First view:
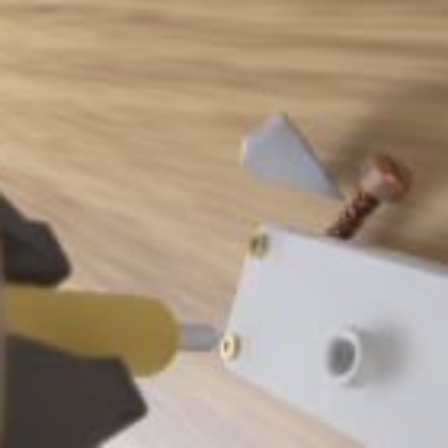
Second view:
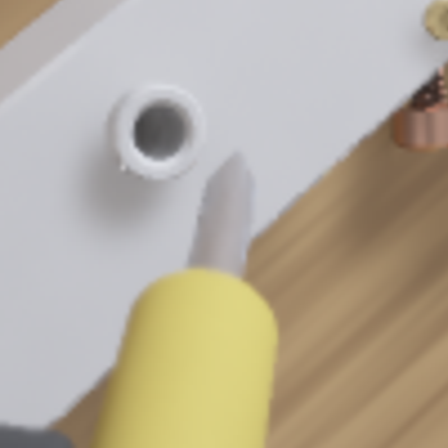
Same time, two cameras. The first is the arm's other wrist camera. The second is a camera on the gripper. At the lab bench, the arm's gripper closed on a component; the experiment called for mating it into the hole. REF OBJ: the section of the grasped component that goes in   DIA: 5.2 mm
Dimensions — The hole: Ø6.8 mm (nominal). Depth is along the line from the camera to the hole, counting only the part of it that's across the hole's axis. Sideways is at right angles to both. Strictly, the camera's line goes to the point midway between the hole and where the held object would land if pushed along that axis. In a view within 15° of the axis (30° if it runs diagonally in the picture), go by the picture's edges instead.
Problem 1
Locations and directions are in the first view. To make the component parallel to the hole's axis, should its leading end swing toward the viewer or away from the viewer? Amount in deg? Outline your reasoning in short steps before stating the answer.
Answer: If it were straight, the component would be seen about 56° from end-on
It's seen about 23° from end-on
Its back end leans 56 - 23 = 33° toward the viewer, so its leading end points away from the viewer
=> Toward, 33 deg
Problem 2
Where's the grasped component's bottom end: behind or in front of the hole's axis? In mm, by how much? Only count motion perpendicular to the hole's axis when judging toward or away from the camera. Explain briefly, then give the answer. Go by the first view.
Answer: The first view: leading end at (222, 337), hole at (340, 355)
The second view: leading end at (238, 153), hole at (161, 133)
Let g be the gap along the axis, d the offset away from the first view's camera, and s the offset downward in the first view
s ≈ 0.3 mm
In the first view it looks 20.5 mm out along the axis: 0.76 g + 0.64 d = 20.5
In the second view it looks -0.9 mm across the axis (down is positive): -0.94 d - 0.35 s = -0.9
Solving: g = 26.3 mm, d = 0.8 mm
=> Behind, 0.8 mm
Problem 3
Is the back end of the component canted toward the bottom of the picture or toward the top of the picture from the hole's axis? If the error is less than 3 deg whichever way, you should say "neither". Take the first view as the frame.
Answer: Down
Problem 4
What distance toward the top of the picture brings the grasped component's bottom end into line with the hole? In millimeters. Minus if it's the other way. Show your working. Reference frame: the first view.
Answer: Leading end at (222, 337), hole at (340, 355)
Gap along the axis ≈ 26.1 mm
Pushed straight in, it lands at (336, 356)
Its miss has a component of 1.5 px toward the bottom of the picture
Scale that way ≈ 5.27 px/mm
Offset = 1.5 / 5.27 = 0.3 mm
=> 0.3
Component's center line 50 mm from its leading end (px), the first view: (77, 336)
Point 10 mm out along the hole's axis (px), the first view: (297, 348)
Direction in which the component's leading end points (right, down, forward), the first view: [0.56, 0.02, 0.83]
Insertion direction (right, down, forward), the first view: [0.91, 0.15, 0.39]
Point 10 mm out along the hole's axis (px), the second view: (187, 143)
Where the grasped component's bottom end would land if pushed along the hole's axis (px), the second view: (164, 126)
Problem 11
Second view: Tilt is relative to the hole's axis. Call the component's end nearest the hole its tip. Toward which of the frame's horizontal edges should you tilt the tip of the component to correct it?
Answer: Toward the bottom edge
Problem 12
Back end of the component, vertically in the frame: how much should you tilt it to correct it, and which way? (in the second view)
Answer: 29°, up
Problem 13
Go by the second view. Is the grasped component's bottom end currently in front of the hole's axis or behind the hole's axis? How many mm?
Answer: 0.0 mm
